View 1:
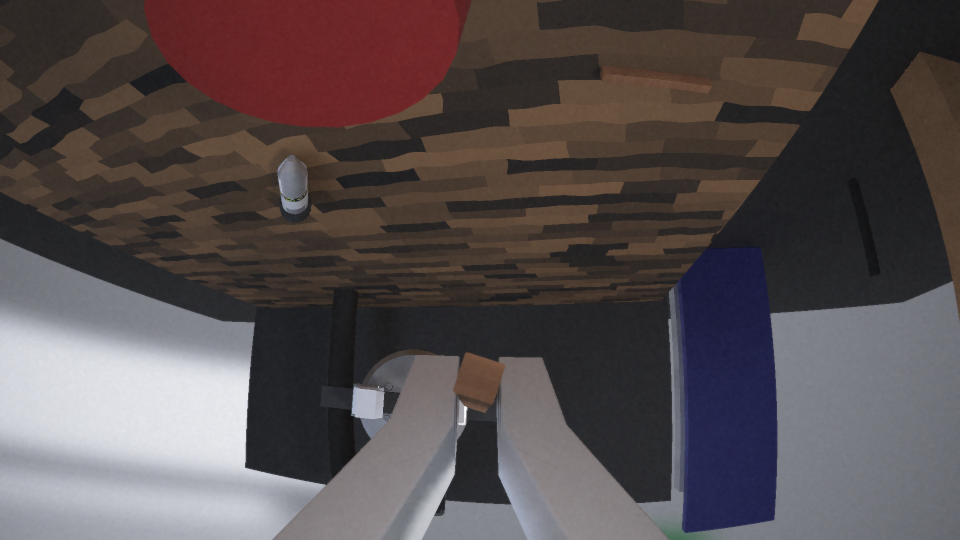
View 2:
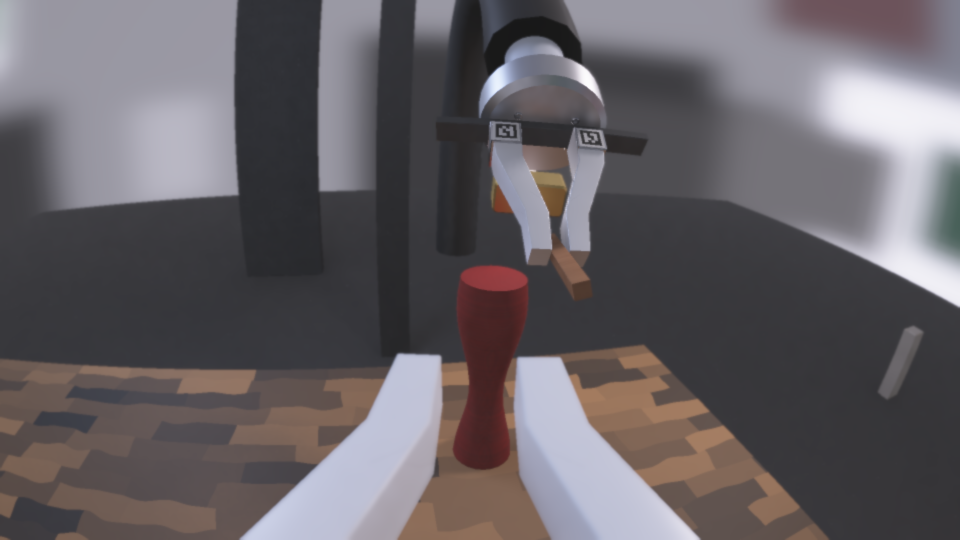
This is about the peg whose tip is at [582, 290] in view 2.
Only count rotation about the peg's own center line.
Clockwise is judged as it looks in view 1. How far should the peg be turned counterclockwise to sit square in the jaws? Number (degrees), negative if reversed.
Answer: 17
